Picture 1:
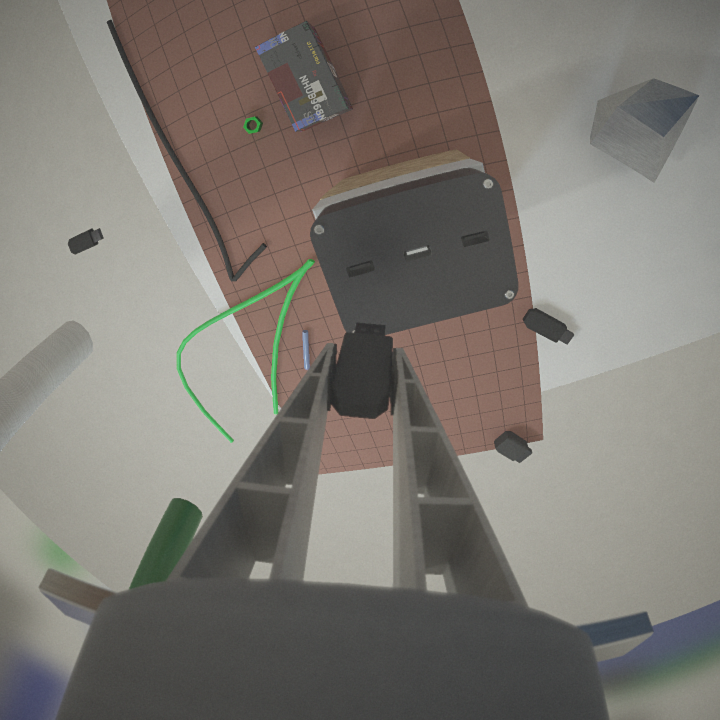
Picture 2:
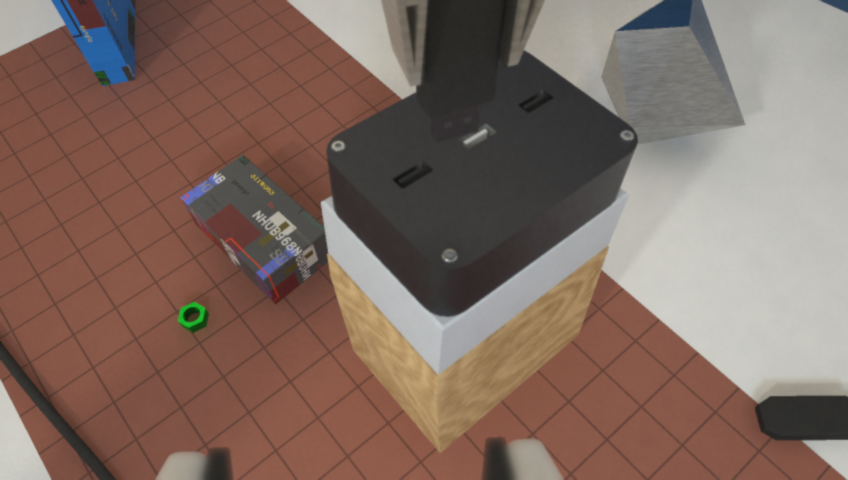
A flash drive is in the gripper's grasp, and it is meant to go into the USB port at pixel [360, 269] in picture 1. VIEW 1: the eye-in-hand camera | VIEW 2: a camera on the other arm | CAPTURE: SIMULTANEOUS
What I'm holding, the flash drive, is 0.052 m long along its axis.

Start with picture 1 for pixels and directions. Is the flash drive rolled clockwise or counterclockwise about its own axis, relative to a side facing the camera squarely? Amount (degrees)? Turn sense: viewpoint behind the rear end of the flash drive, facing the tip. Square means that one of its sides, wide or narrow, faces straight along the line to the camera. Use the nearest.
4° counterclockwise

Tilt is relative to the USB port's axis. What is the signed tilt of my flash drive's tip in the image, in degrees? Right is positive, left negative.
3°

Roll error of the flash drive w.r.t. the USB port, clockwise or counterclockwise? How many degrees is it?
21° clockwise

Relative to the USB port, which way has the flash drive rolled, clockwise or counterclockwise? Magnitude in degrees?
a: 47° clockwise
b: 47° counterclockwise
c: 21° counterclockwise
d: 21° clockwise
d

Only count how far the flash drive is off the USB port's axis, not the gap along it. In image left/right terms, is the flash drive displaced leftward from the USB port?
No

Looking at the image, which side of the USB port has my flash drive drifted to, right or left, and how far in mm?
Right, 6.5 mm

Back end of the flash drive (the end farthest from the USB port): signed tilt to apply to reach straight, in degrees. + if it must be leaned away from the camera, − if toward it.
-2°

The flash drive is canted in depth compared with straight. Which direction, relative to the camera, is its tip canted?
Toward the camera

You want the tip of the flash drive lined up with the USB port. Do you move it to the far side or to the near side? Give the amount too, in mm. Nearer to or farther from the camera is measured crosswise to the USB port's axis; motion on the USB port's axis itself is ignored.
14.5 mm to the near side

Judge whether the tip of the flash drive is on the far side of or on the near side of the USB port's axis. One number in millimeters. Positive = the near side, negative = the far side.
-14.5
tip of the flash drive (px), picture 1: (370, 328)
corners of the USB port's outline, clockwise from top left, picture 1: (345, 267), (372, 260), (375, 270), (349, 277)
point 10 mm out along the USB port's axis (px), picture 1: (359, 276)
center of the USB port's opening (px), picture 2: (413, 174)
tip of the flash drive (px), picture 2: (454, 131)
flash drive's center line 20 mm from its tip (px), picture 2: (456, 74)
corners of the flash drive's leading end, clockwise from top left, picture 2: (430, 131), (472, 120), (478, 131), (435, 143)
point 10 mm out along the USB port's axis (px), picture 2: (413, 152)
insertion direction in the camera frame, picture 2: [-0.03, 0.59, 0.80]
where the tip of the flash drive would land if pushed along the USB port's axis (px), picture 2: (448, 204)
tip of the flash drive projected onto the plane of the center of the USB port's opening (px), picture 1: (372, 299)

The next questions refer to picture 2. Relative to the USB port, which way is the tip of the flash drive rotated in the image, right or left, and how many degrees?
Right, 2 degrees

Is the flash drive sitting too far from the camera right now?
No
